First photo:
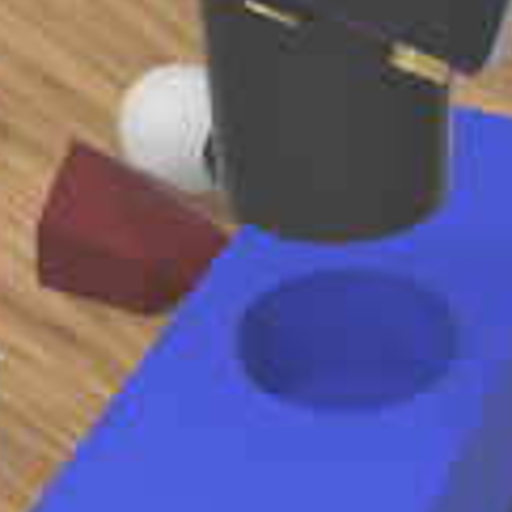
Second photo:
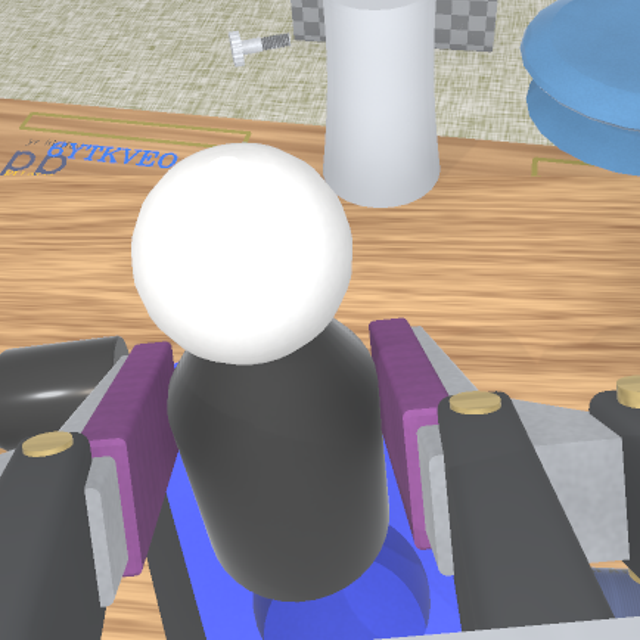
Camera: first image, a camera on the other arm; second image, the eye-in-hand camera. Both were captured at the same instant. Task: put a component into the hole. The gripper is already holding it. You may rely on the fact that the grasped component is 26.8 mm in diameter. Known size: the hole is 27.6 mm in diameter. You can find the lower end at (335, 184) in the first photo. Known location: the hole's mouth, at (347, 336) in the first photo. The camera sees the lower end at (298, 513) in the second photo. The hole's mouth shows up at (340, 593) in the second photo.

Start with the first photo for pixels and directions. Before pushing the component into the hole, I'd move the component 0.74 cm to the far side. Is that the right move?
No. That move goes the wrong way. Swing the component's back end 4° to the near side, pivoting on its lower end. Shift the component 0.74 cm to the near side. Then slide it straight in.
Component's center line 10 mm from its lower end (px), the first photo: (331, 102)
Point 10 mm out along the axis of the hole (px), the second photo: (337, 564)
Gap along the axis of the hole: 1.61 cm
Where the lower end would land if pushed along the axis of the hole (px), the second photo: (305, 561)
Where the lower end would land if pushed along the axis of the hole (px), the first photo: (343, 298)
